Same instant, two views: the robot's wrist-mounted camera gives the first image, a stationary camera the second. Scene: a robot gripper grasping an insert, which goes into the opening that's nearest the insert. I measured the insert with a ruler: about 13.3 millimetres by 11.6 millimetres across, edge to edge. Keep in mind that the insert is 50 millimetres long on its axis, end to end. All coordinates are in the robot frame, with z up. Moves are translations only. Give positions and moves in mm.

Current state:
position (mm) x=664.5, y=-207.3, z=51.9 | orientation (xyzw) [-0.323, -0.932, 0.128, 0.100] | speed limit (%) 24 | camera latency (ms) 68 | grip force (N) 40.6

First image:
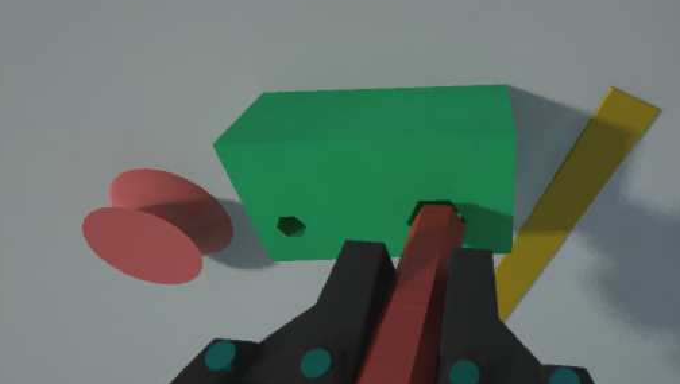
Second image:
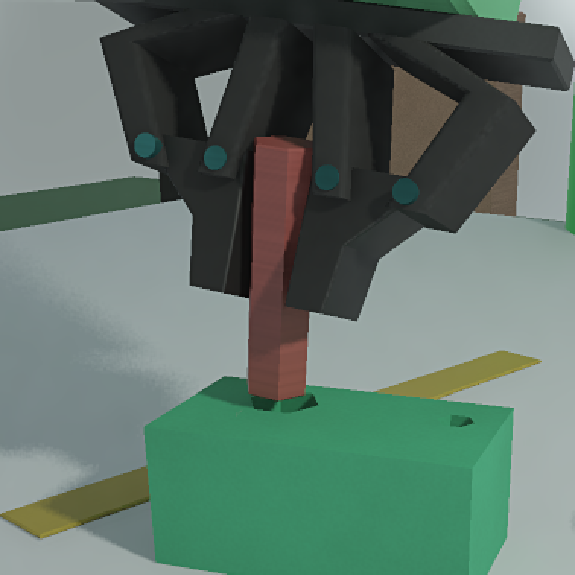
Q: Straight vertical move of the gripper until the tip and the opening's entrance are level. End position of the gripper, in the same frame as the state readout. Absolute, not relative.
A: x=664.5, y=-207.3, z=48.8

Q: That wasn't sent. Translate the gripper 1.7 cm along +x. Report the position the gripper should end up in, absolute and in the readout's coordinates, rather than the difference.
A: x=681.5, y=-207.3, z=51.9

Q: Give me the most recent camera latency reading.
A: 68 ms
